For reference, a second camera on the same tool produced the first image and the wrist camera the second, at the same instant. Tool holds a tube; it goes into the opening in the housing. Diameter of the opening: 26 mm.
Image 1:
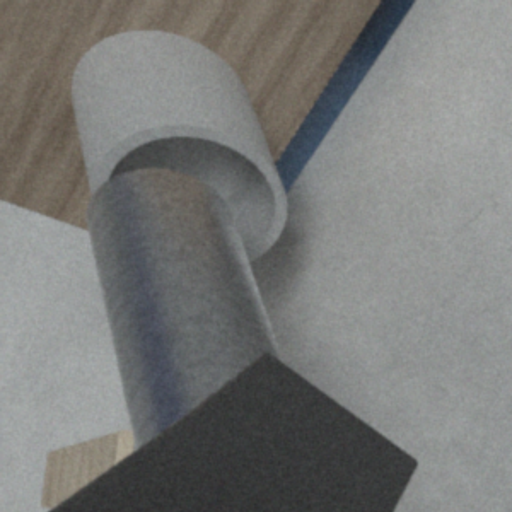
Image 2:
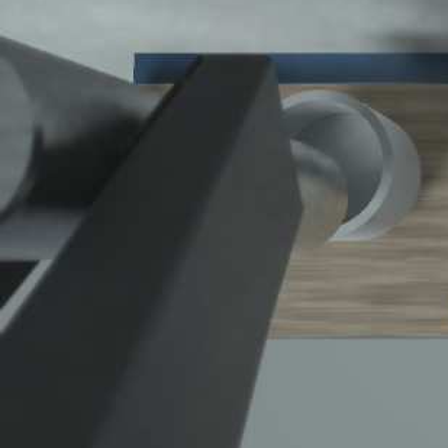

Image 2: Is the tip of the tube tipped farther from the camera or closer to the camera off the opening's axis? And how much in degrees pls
closer, 0.6°

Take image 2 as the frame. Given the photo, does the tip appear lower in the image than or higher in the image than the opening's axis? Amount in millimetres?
lower, 7.4 mm

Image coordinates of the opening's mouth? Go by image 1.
(195, 204)

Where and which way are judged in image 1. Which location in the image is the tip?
(163, 225)

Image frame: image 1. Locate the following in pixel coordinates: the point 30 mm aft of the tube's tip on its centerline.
(200, 353)

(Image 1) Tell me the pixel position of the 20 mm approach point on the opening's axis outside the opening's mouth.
(217, 279)

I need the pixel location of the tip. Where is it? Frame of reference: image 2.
(292, 198)

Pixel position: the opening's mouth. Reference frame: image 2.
(317, 164)

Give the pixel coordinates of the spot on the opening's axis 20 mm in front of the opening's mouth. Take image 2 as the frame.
(283, 154)

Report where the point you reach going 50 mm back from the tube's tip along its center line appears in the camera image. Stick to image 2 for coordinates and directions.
(161, 177)

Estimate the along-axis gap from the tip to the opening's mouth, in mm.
11.8 mm

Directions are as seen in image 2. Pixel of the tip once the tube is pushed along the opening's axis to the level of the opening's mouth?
(312, 201)

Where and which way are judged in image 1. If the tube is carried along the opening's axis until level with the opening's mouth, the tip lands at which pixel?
(152, 181)

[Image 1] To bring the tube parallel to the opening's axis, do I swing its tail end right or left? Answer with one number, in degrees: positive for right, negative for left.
-0.7
